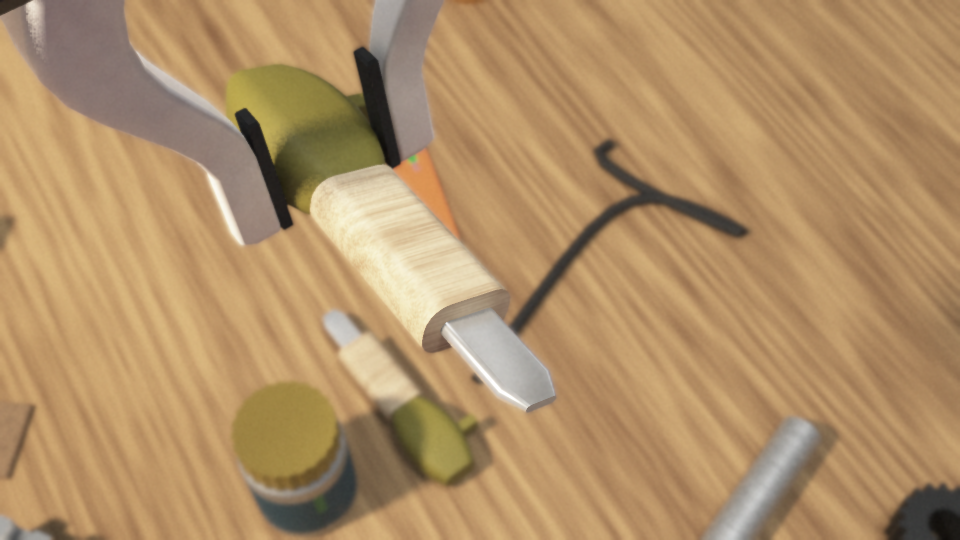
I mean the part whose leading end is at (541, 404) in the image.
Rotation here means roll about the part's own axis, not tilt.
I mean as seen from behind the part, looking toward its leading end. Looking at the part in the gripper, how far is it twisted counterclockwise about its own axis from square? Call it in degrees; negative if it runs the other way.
+19.9
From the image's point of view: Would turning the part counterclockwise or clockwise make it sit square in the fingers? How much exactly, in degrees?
Counterclockwise, 19.9 degrees
